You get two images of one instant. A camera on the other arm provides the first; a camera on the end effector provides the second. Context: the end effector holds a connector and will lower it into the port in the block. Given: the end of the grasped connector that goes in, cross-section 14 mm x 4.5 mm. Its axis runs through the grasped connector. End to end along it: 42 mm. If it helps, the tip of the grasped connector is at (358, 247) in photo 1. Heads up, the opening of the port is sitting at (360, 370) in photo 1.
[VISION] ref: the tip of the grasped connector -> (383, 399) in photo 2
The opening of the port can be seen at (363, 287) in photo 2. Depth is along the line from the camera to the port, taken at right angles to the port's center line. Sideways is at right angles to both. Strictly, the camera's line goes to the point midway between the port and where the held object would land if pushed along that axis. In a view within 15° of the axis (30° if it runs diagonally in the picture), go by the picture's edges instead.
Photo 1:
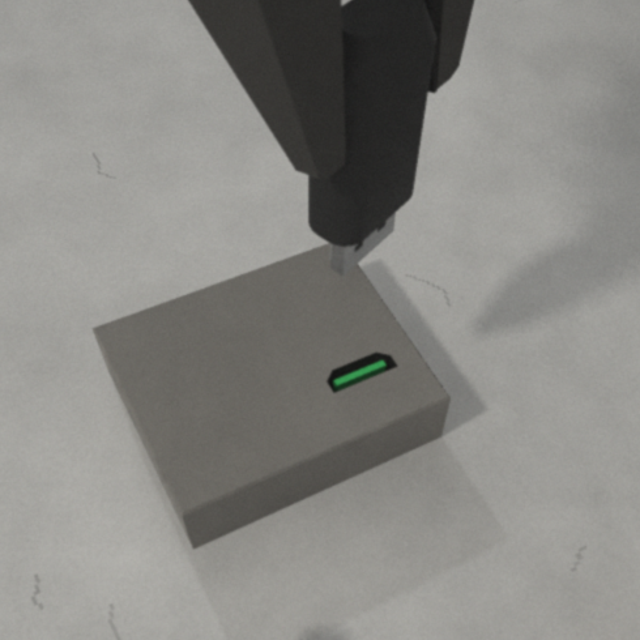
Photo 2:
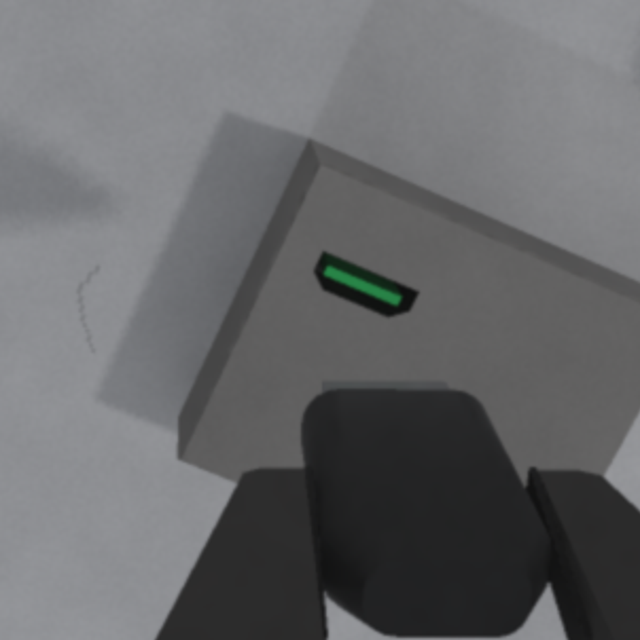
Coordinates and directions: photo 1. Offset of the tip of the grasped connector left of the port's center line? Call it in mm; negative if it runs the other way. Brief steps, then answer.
Tip at (358, 247), port at (360, 370)
Gap along the axis ≈ 31.1 mm
Pushed straight in, it lands at (352, 356)
Its miss has a component of 8.6 px left
Scale that way ≈ 4.95 px/mm
Offset = 8.6 / 4.95 = 1.7 mm
Answer: 1.7
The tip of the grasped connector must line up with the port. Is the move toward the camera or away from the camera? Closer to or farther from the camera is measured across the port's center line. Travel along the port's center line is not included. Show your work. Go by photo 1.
Photo 1: tip at (358, 247), port at (360, 370)
Photo 2: tip at (383, 399), port at (363, 287)
Let g be the gap along the axis, d the offset away from photo 1's camera, and s the offset to the right in photo 1
s ≈ -1.7 mm
In photo 1 it looks 20.7 mm out along the axis: 0.58 g + 0.81 d + 0.01 s = 20.7
In photo 2 it looks -2.8 mm across the axis (right is positive): -0.98 d - 0.21 s = -2.8
Solving: g = 31.2 mm, d = 3.2 mm
Answer: toward
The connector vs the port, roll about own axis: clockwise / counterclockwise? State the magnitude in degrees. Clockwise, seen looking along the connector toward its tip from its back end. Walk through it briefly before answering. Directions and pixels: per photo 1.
Across its tip, its midline runs from (348, 241) to (368, 254)
Matched to the port, that would run from (352, 239) to (364, 256)
So it's rolled about 24° counterclockwise
Answer: 24° counterclockwise
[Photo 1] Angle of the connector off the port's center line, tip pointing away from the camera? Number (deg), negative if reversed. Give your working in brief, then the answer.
Tip at (358, 247)
30 mm back along its center line: (370, 93)
If it were straight, that would be at (366, 95)
The difference has a component of 1.9 px away from the camera
At about 4.69 px/mm, that's 1.9 / 4.69 = 0.4 mm
Its back end leans asin(0.4 / 30) = 1° that way, so its tip points toward the camera
Answer: -1
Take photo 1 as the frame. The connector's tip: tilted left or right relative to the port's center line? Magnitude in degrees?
1° left
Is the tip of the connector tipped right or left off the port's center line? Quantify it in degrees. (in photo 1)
1° left
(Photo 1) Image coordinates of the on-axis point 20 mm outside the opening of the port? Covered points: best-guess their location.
(364, 305)
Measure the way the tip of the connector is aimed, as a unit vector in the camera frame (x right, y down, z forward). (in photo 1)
[-0.08, 0.50, 0.86]
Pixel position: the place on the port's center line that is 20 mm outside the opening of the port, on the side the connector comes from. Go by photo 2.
(384, 338)
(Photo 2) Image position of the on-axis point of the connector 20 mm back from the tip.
(408, 477)
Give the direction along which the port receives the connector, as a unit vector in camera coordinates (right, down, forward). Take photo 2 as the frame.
[-0.02, -0.23, 0.97]
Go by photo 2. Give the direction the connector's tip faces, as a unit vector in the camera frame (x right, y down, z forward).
[0.01, -0.22, 0.98]
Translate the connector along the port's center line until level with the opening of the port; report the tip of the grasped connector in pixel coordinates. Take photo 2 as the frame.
(350, 310)
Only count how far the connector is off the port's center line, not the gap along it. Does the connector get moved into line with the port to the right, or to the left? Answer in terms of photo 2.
right
